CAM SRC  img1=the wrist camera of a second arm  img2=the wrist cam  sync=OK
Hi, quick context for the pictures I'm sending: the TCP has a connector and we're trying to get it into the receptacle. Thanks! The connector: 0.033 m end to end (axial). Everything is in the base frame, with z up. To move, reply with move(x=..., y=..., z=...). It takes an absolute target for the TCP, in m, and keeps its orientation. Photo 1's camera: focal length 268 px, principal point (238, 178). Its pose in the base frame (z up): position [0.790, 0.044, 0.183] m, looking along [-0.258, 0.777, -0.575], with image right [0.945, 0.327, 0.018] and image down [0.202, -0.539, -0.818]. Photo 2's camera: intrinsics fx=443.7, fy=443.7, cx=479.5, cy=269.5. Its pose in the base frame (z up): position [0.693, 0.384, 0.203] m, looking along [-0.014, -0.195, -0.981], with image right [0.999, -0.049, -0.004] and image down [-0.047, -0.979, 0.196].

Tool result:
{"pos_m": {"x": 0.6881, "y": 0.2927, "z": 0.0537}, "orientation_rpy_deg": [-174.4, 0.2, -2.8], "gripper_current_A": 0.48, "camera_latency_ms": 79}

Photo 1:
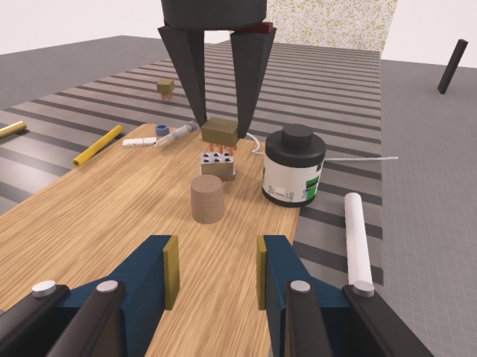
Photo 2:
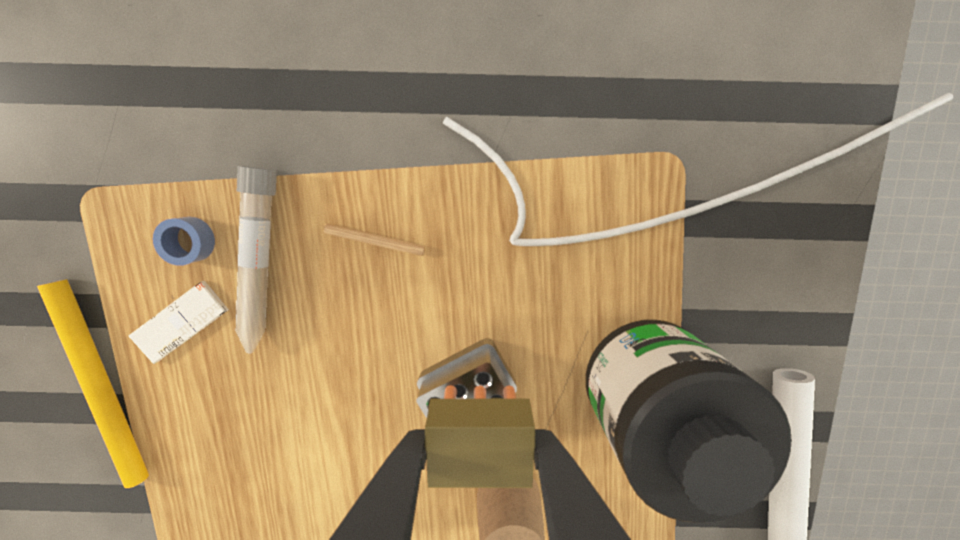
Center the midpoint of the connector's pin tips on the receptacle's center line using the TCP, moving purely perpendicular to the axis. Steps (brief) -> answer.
Now at {"x": 0.6881, "y": 0.2927, "z": 0.0537}
Move by {"x": -0.0065, "y": -0.0044, "z": 0.0000}
x: 0.6881 - 0.0065 = 0.6816
y: 0.2927 - 0.0044 = 0.2883
z: 0.0537 + 0.0000 = 0.0537
=> move(x=0.6816, y=0.2883, z=0.0537)
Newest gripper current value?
0.48 A
